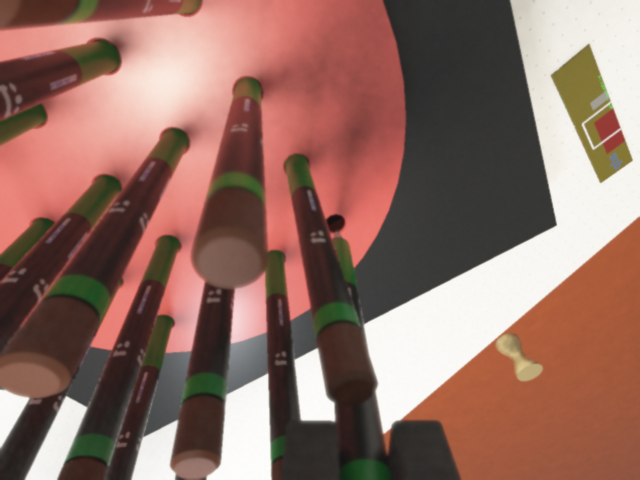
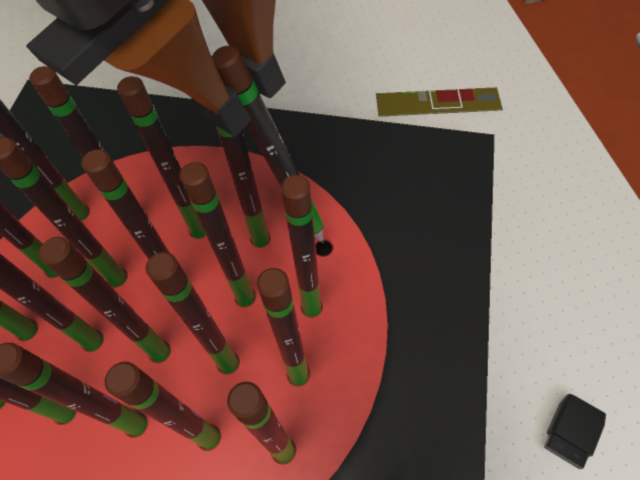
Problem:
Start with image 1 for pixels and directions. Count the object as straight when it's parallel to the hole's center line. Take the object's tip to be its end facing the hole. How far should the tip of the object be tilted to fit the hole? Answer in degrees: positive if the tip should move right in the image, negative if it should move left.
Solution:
-5°

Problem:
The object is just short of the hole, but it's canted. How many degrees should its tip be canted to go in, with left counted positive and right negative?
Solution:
+5°

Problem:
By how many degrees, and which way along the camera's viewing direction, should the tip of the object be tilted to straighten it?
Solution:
11° toward the camera
